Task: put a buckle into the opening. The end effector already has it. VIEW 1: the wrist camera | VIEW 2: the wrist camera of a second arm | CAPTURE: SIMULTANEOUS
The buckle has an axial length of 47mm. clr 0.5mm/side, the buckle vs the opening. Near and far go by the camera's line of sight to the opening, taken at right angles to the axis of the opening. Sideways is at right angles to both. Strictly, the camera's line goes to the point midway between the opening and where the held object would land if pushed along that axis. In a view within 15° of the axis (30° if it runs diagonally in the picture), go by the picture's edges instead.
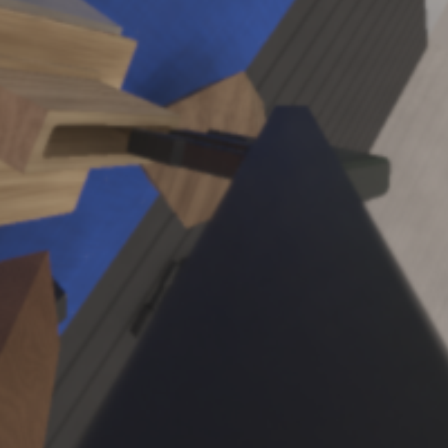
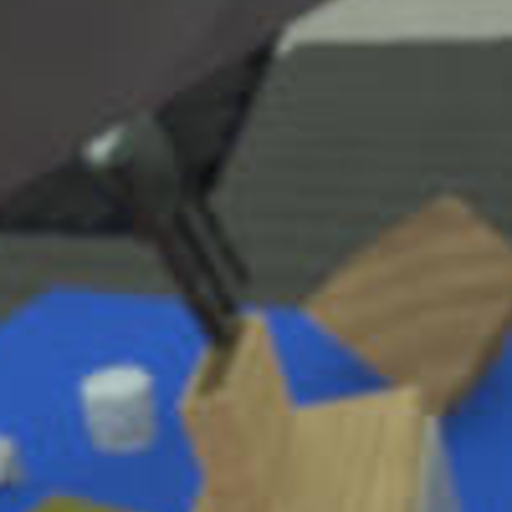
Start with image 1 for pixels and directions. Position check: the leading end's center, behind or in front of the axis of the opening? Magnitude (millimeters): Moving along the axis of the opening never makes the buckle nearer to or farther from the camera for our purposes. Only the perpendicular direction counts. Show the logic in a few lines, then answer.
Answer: Image 1: leading end at x=175, y=140, opening at x=116, y=139
Image 2: leading end at x=234, y=313, opening at x=222, y=357
Let g be the gap along the axis, d the offset away from image 1's camera, and s the offset downward in image 1
s ≈ -5.0 mm
In image 1 it looks 12.2 mm out along the axis: 0.8 g + 0.6 d + 0.02 s = 12.2
In image 2 it looks 5.7 mm across the axis (right is positive): 0.55 d + 0.84 s = 5.7
Solving: g = 1.9 mm, d = 18.0 mm
So: behind, 18.0 mm

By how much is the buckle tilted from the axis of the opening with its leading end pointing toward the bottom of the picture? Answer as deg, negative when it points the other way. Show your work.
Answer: Leading end at x=175, y=140
30 mm back along its center line: x=286, y=165
If it were straight, that would be at x=284, y=190
The difference has a component of 23.0 px toward the top of the picture
At about 5.12 px/mm, that's 23.0 / 5.12 = 4.5 mm
Its back end leans asin(4.5 / 30) = 9° that way, so its leading end points toward the bottom of the picture
So: 9

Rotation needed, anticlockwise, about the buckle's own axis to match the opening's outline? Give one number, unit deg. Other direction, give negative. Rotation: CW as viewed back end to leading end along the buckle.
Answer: -1

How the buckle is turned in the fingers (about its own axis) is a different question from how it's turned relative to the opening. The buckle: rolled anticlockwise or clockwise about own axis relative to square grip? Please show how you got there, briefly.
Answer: Across its leading end, its midline runs from x=172, y=151 to x=177, y=128
Square in the fingers, that would run from x=175, y=151 to x=175, y=129
So it's rolled about 19° clockwise
So: clockwise

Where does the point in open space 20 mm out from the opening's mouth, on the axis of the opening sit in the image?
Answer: x=191, y=177

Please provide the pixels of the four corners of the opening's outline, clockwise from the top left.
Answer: x=54, y=124, x=172, y=125, x=163, y=151, x=40, y=159

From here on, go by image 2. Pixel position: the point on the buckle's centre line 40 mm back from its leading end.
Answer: x=148, y=158

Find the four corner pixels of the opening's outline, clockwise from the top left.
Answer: x=225, y=323, x=251, y=318, x=219, y=394, x=191, y=400

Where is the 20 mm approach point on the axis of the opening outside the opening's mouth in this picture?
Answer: x=194, y=272

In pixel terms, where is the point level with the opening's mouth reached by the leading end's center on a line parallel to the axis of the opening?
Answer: x=237, y=321

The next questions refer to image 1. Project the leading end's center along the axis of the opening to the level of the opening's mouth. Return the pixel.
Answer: x=169, y=137

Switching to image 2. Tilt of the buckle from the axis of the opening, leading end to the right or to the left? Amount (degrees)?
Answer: right, 10°

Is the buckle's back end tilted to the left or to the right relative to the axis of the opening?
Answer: left
